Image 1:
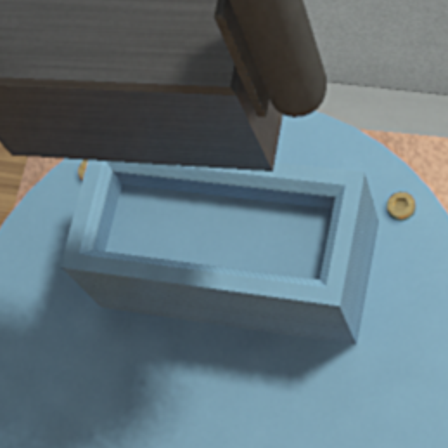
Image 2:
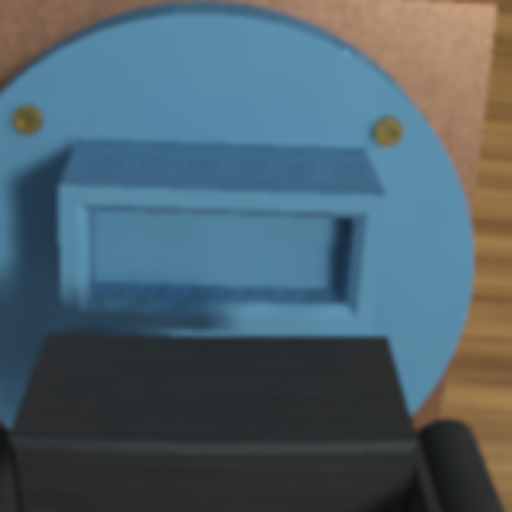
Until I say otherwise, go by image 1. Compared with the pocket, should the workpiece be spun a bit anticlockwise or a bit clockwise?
clockwise
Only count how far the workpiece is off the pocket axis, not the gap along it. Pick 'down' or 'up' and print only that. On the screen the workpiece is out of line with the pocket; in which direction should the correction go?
down
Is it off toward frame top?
Yes
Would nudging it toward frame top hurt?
Yes
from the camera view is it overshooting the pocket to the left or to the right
to the left
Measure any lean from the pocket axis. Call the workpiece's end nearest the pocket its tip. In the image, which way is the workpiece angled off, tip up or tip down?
Tip down
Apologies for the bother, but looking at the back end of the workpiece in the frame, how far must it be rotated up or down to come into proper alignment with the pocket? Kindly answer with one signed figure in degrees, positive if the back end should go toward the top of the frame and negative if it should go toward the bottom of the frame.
-2°
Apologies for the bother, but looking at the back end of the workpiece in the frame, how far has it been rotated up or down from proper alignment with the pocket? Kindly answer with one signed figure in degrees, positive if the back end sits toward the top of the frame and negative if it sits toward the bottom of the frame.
+2°
